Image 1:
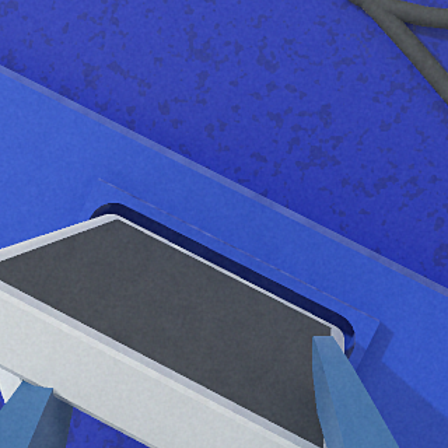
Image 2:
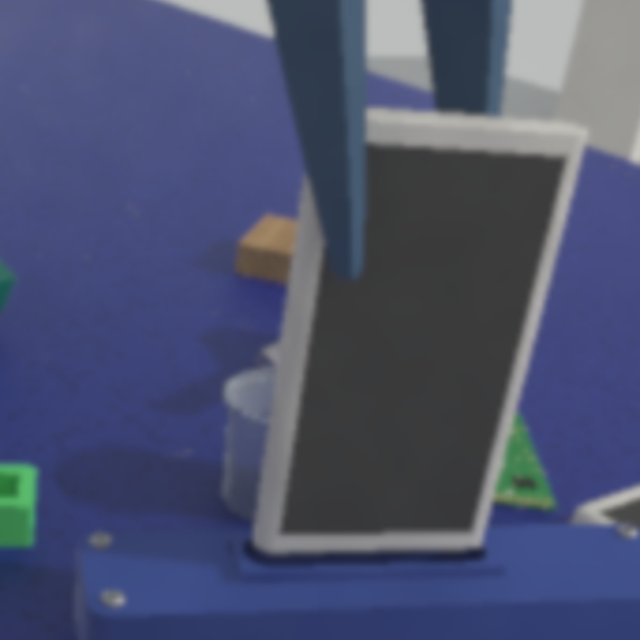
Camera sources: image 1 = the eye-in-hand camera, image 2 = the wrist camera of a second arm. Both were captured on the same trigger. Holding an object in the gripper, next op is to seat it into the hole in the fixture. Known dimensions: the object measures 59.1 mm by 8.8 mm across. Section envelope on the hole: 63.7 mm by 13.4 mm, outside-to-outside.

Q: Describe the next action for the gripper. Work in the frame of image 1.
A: It's lined up and straight, so guide it straight in.
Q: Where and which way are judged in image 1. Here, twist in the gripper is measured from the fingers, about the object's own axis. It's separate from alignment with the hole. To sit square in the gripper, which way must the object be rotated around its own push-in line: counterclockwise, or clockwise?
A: It must be rotated counterclockwise, by 26 degrees.
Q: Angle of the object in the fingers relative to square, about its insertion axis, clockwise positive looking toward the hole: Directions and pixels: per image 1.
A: +26°
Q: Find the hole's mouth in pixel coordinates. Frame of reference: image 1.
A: [218, 287]
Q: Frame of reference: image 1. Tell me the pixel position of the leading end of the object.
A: [216, 288]
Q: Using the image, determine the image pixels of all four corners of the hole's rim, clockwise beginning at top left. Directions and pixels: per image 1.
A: [102, 193], [364, 326], [336, 382], [75, 248]
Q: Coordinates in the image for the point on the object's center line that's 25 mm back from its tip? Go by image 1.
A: [202, 305]
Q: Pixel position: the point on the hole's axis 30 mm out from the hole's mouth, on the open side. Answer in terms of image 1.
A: [201, 307]
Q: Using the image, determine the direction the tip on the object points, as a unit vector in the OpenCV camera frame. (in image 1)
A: [0.10, 0.02, 0.99]
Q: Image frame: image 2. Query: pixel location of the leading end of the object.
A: [368, 541]
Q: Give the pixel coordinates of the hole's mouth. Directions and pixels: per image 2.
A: [366, 549]
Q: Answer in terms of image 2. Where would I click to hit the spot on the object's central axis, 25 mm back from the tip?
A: [386, 453]
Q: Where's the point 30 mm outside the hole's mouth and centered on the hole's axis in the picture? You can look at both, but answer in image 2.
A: [388, 444]
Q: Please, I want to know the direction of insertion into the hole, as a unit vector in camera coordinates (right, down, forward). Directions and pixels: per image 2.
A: [-0.11, 0.85, 0.51]
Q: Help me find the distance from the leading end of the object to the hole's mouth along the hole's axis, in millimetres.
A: 2.4
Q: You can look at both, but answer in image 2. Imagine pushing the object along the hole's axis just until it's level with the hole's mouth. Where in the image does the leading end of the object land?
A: [367, 549]
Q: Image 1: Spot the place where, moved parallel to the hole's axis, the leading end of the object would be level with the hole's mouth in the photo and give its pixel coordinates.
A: [217, 286]
